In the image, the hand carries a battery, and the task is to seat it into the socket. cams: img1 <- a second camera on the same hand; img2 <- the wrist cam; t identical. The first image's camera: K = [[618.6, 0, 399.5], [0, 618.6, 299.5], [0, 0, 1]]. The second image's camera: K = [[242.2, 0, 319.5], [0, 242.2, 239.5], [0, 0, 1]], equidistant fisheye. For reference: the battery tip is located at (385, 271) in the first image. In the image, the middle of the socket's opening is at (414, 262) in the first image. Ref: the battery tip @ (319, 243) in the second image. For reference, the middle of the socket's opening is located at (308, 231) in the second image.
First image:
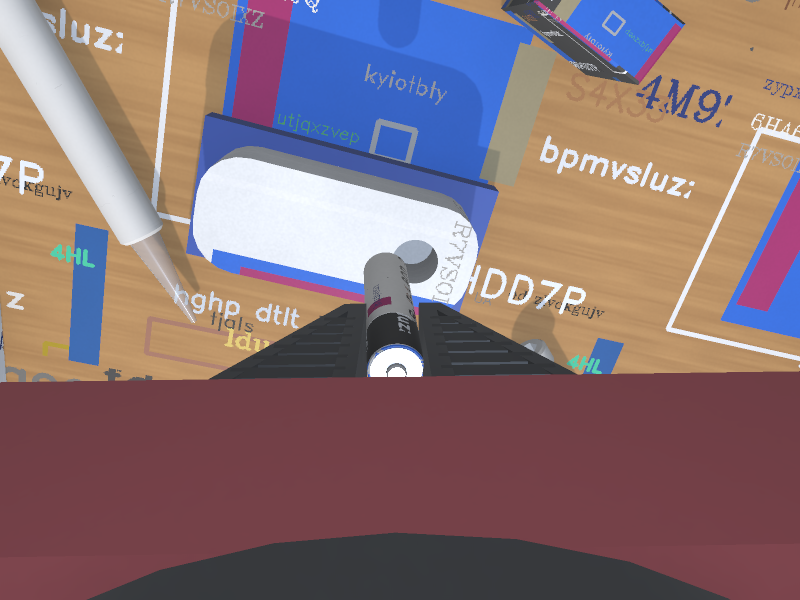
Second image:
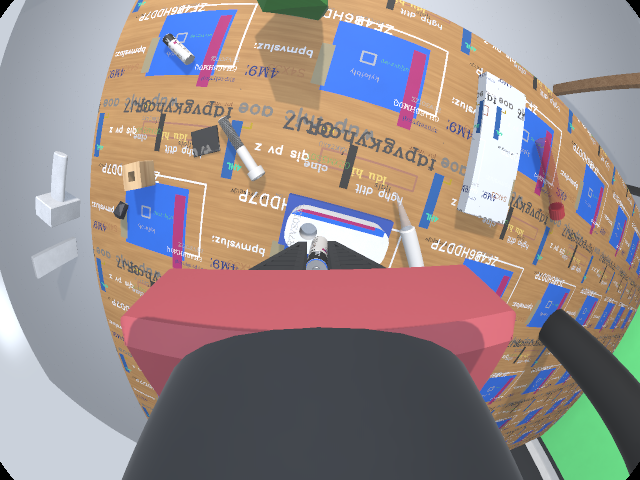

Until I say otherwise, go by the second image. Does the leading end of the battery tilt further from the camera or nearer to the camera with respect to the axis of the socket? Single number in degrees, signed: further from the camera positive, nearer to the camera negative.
3

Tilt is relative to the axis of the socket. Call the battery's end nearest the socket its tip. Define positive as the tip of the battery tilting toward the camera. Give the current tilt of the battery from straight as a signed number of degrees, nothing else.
-3

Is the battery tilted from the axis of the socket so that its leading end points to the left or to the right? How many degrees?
right, 2°

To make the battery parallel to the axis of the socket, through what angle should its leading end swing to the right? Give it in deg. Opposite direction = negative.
-2

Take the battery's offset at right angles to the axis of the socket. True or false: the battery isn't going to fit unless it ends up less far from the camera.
True

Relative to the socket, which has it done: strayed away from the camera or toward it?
away
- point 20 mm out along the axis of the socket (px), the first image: (420, 290)
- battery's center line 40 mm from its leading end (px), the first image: (394, 359)
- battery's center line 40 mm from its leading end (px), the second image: (316, 266)
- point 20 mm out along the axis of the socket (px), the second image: (306, 240)
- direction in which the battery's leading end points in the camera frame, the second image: [0.04, -0.26, 0.97]
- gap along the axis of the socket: 16.1 mm
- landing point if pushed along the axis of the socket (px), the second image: (319, 236)
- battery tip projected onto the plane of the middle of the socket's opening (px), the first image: (384, 250)

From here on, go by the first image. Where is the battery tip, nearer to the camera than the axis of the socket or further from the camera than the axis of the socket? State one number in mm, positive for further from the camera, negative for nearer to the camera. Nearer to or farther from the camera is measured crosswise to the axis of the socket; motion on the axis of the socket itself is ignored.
-4.2
